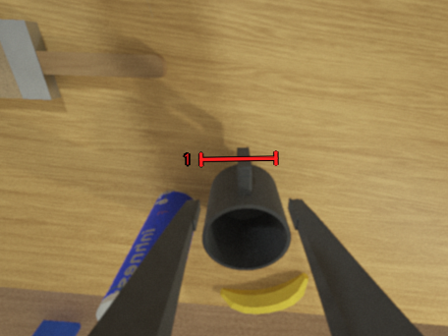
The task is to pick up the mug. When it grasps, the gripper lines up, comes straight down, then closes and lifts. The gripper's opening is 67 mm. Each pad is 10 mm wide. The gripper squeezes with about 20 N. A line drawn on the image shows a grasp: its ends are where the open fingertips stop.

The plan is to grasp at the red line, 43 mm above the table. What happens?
It's held firmly, and lifts cleanly.
